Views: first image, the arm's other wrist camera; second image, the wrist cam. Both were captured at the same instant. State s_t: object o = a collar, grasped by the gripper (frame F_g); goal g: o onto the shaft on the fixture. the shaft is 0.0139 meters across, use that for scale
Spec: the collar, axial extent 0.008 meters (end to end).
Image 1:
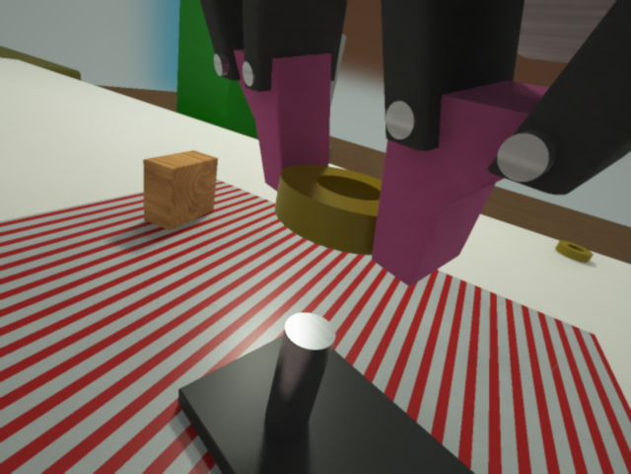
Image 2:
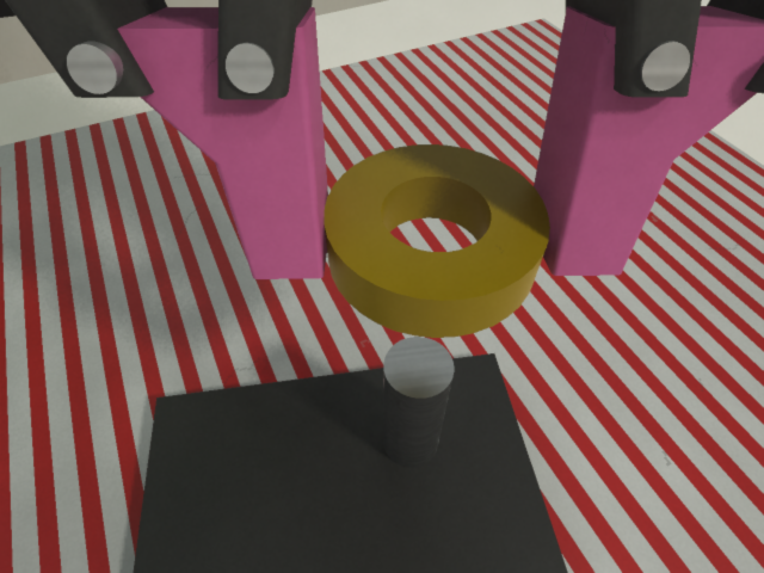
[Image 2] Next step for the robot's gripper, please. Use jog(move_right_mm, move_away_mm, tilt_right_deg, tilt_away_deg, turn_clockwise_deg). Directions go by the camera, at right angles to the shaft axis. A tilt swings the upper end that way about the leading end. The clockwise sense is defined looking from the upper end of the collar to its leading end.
jog(0.0, 0.0, 0, 0, 0)
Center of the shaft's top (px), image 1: (310, 329)
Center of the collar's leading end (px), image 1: (340, 221)
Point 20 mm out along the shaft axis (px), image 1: (327, 268)
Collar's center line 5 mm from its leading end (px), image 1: (346, 200)
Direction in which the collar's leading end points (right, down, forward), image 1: [-0.21, 0.88, 0.43]
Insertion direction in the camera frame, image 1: [-0.21, 0.88, 0.43]
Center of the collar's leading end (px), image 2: (431, 252)
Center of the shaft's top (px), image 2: (418, 366)
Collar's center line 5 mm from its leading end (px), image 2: (434, 228)
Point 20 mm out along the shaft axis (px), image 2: (425, 305)
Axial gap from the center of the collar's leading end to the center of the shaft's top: 32.8 mm
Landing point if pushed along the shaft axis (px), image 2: (418, 366)
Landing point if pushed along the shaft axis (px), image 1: (310, 329)
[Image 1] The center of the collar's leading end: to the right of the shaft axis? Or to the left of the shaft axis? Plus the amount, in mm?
0.0 mm
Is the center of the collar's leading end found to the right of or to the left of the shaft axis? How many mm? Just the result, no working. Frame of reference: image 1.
0.0 mm
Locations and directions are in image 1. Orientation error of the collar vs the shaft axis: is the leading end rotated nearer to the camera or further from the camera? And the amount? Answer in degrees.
0°
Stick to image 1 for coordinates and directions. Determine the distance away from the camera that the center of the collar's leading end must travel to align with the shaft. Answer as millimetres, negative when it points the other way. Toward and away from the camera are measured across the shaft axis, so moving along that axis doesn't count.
0.0
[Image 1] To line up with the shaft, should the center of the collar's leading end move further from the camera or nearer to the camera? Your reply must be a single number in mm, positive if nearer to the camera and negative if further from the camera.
0.0
